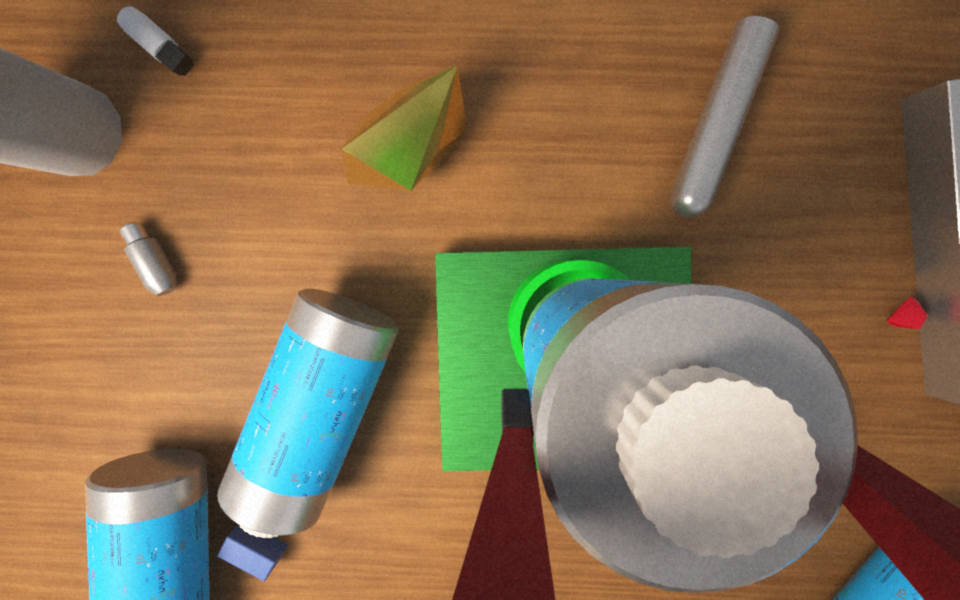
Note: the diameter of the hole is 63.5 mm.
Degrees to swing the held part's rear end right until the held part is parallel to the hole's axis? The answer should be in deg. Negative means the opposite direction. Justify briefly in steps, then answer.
Leading end at [590, 345]
50 mm back along its center line: [613, 366]
If it were straight, that would be at [618, 369]
The difference has a component of 5.9 px left
At about 2.85 px/mm, that's 5.9 / 2.85 = 2.1 mm
Its rear end leans asin(2.1 / 50) = 2° that way, so its leading end points right
=> 2
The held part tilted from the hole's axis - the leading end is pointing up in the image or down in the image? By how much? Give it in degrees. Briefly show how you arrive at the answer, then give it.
Leading end at [590, 345]
50 mm back along its center line: [613, 366]
If it were straight, that would be at [618, 369]
The difference has a component of 3.3 px up in the image
At about 2.8 px/mm, that's 3.3 / 2.8 = 1.2 mm
Its rear end leans asin(1.2 / 50) = 1° that way, so its leading end points down in the image
=> down, 1 degree
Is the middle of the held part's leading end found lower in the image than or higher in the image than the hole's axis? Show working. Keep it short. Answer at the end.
Leading end at [590, 345], hole at [580, 330]
Gap along the axis ≈ 35.0 mm
Pushed straight in, it lands at [577, 334]
Its miss has a component of 4.0 px down in the image
Scale that way ≈ 1.9 px/mm
Offset = 4.0 / 1.9 = 2.1 mm
=> lower
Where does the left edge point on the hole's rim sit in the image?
[519, 330]
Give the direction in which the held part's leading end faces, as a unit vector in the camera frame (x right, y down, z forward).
[0.07, -0.05, 1.00]
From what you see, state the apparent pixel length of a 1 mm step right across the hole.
1.9
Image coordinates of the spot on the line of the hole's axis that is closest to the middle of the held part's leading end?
[594, 341]
